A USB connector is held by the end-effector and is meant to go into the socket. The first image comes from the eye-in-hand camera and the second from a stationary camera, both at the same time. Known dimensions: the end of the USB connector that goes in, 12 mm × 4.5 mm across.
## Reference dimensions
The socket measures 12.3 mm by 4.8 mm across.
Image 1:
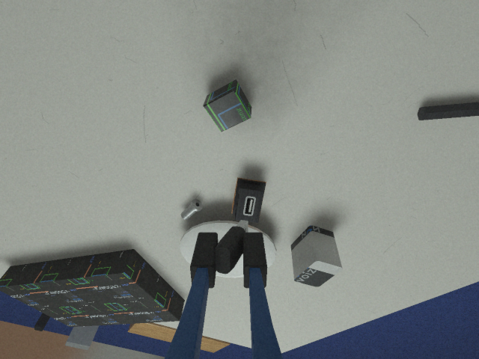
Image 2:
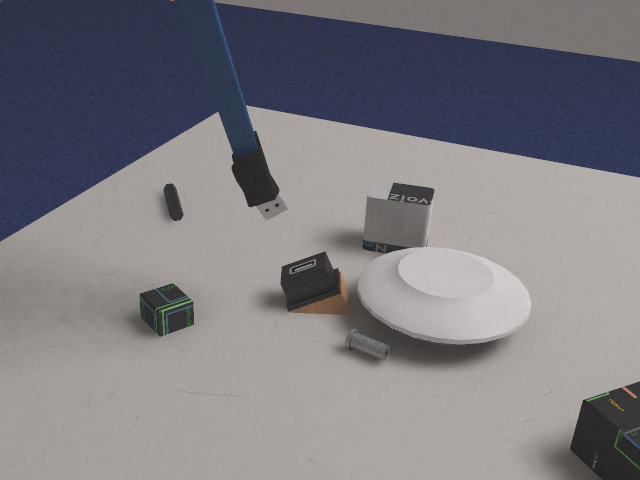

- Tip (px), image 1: [244, 230]
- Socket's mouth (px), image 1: [249, 206]
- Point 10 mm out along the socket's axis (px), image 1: [249, 212]
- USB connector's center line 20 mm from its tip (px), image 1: [232, 245]
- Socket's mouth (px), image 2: [302, 266]
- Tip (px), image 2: [276, 212]
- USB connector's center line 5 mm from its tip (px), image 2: [271, 205]
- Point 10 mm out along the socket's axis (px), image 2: [295, 250]
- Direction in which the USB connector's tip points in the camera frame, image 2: [0.38, 0.62, 0.69]
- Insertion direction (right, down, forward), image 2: [0.37, 0.82, 0.44]
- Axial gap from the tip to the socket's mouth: 34.9 mm
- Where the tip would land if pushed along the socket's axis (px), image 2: [303, 270]
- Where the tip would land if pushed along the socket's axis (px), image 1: [243, 206]

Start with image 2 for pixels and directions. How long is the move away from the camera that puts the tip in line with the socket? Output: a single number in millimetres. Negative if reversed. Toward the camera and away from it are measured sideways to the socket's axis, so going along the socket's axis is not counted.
+4.2

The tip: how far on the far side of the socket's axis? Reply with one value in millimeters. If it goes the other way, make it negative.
-4.2

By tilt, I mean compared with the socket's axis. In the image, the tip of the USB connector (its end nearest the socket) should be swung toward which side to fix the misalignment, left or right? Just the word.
left

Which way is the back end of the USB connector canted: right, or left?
It's canted left.

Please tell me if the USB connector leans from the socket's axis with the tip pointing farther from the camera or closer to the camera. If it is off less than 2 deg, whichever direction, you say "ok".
Farther

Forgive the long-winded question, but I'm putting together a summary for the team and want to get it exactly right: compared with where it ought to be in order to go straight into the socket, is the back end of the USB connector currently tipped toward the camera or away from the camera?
Toward

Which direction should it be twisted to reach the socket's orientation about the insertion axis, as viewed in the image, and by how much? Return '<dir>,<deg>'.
clockwise,8.9

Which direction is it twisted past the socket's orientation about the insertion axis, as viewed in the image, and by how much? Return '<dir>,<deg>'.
counterclockwise,8.9
